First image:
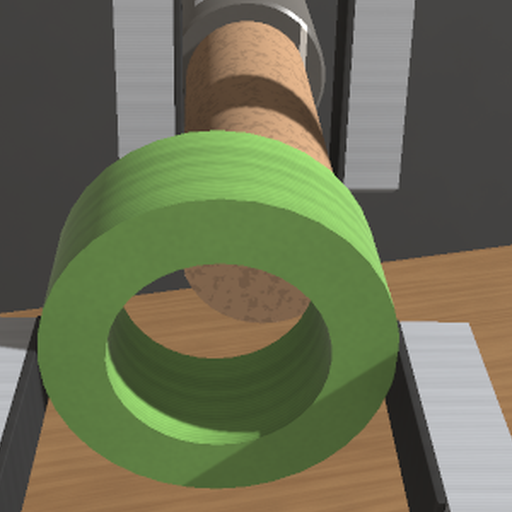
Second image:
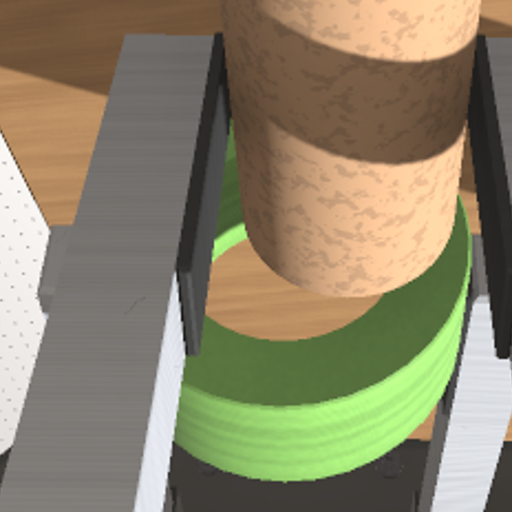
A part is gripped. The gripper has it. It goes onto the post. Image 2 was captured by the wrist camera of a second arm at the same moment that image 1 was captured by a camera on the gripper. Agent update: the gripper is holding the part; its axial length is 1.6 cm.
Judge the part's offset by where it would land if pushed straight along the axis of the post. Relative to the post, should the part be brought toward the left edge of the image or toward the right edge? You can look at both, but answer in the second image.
It should be brought toward the right edge.
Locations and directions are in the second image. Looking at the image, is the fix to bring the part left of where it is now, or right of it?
The fix is to bring it right.
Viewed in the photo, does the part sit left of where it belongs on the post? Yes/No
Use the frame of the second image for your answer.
Yes
